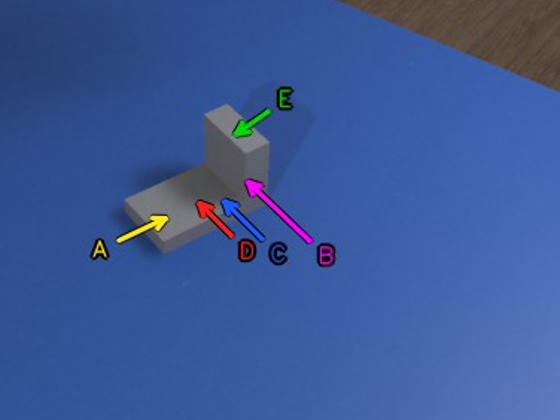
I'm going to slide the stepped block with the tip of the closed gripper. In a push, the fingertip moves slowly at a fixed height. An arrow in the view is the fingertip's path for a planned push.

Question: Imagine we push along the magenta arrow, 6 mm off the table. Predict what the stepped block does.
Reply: It slides, and turns counterclockwise by about 30° (seen from above).
